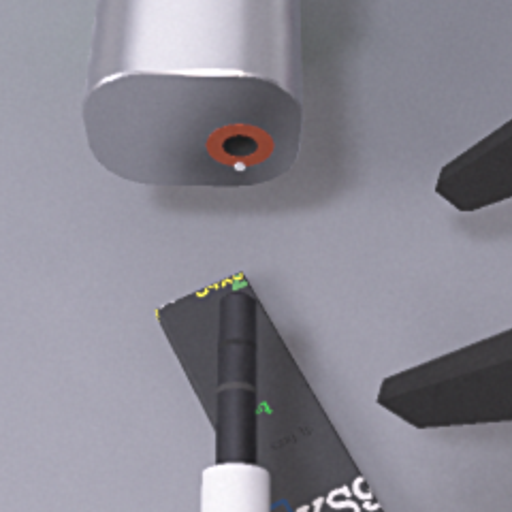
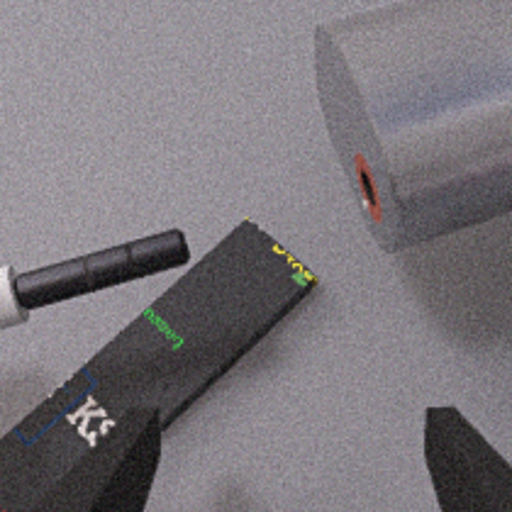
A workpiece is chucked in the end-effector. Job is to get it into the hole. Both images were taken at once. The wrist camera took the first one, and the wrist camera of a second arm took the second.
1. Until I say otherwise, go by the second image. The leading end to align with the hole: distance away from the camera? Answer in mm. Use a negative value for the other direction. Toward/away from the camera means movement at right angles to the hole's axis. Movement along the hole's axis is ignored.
-0.1
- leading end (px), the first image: [237, 297]
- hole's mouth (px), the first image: [240, 145]
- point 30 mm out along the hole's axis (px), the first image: [237, 286]
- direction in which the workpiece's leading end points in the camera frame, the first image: [0.01, -0.86, 0.51]
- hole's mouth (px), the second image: [368, 188]
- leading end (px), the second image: [187, 244]
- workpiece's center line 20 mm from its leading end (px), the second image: [73, 278]
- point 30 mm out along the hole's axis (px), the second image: [198, 240]
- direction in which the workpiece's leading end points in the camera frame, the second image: [0.95, -0.28, 0.14]
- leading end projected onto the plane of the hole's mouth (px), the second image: [368, 188]
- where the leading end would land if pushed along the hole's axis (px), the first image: [240, 146]
